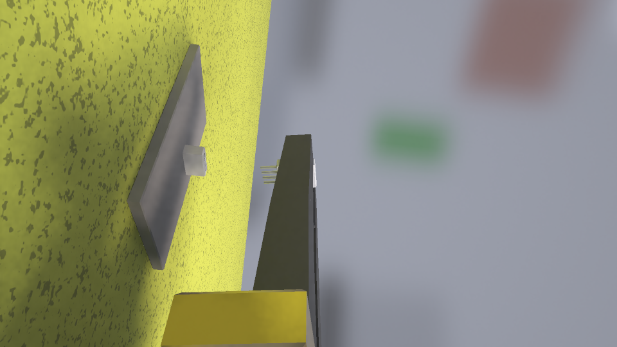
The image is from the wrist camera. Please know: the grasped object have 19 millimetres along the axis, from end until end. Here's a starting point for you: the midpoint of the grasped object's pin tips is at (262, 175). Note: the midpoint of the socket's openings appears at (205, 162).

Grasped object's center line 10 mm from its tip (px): (290, 173)
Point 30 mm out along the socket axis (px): (290, 171)
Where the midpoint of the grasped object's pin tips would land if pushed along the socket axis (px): (203, 168)
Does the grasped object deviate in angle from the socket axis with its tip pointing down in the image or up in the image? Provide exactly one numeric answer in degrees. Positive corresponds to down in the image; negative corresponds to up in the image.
8
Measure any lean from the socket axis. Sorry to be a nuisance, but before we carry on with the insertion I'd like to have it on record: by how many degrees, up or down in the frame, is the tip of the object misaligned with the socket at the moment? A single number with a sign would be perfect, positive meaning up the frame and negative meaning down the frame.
-8°
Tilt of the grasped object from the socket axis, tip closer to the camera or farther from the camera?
Farther
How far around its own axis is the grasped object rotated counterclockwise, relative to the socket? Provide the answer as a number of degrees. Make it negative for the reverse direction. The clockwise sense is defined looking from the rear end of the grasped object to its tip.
-5
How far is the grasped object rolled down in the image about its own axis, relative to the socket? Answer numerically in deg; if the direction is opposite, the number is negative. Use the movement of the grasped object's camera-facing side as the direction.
-5
